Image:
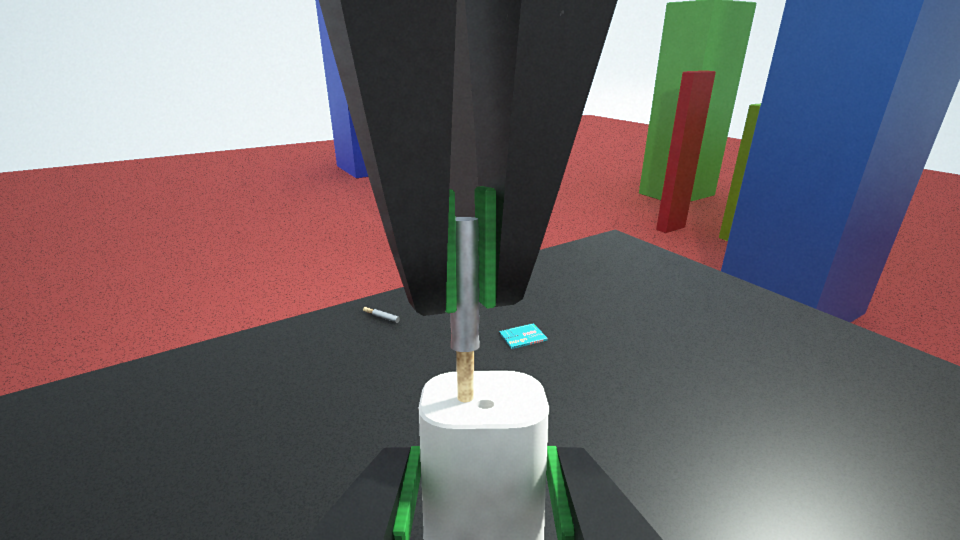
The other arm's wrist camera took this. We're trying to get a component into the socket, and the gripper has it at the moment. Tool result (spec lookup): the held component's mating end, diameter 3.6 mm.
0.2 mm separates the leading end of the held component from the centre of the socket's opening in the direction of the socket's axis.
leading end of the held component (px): (465, 398)
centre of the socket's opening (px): (485, 404)
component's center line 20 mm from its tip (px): (464, 306)
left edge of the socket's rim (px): (476, 404)
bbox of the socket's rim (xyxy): [476, 399, 494, 409]
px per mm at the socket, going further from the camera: 2.5
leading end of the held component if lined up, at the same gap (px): (485, 403)
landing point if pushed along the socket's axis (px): (465, 398)

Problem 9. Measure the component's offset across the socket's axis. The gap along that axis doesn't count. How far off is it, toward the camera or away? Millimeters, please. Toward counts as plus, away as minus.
-2 mm

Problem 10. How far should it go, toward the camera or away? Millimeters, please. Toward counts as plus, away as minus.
+2 mm

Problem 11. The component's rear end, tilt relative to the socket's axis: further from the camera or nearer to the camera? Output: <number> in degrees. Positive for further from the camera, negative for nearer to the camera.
0.0
